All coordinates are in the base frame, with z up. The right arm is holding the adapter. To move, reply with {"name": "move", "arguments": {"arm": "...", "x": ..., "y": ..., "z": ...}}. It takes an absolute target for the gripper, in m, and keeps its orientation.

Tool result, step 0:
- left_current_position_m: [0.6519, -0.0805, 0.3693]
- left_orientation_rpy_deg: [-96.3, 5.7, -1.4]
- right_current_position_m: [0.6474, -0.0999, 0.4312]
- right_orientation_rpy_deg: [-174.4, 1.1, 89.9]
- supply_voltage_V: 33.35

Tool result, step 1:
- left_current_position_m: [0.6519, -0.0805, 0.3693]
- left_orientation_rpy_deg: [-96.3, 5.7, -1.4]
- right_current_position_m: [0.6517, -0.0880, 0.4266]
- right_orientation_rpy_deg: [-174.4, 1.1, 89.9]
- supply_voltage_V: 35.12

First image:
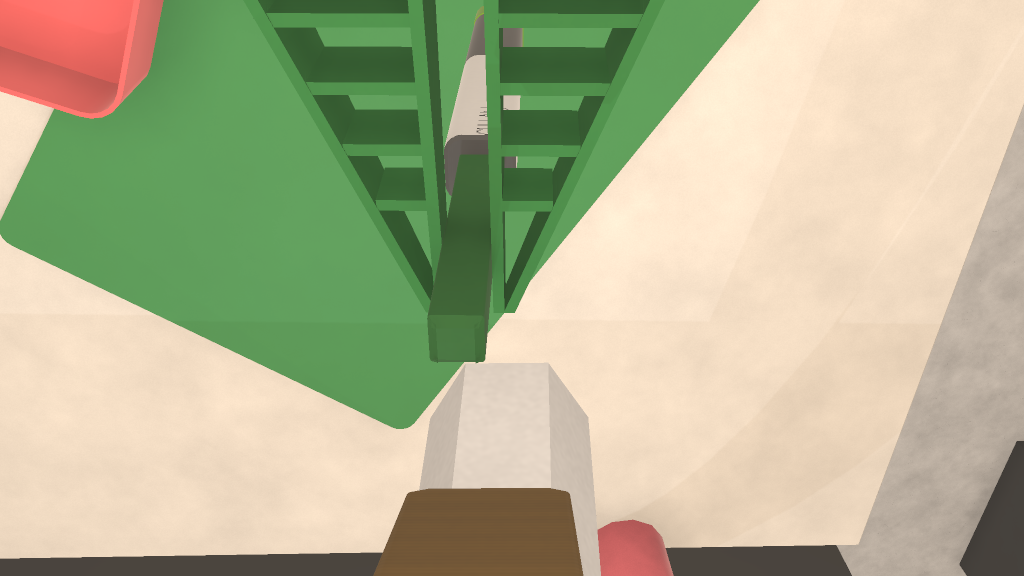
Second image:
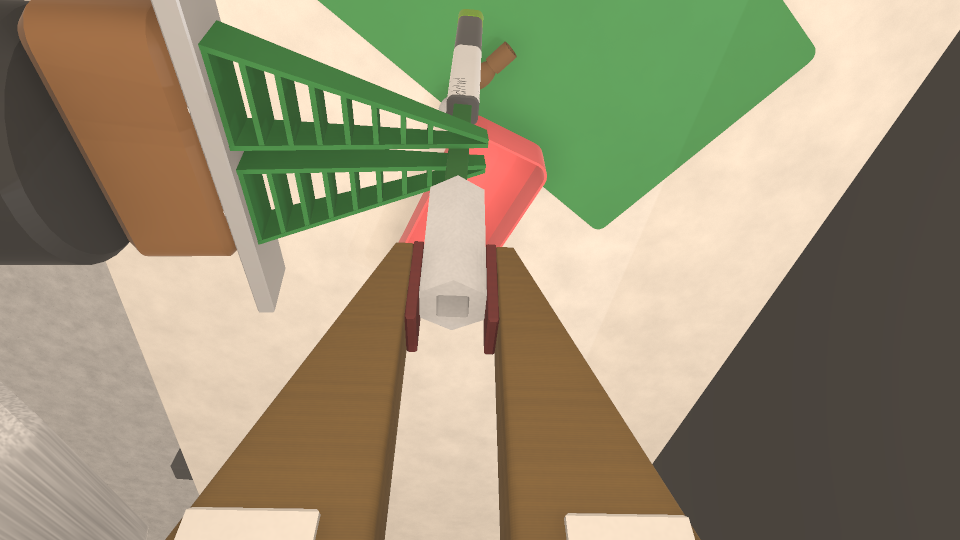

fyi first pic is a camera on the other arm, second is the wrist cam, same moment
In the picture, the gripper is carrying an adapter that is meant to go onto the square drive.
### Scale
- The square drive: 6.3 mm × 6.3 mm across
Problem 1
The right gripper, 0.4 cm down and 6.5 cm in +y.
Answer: {"name": "move", "arguments": {"arm": "right", "x": 0.6517, "y": -0.0230, "z": 0.4226}}
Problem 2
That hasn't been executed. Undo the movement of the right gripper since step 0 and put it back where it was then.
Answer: {"name": "move", "arguments": {"arm": "right", "x": 0.6474, "y": -0.0999, "z": 0.4312}}
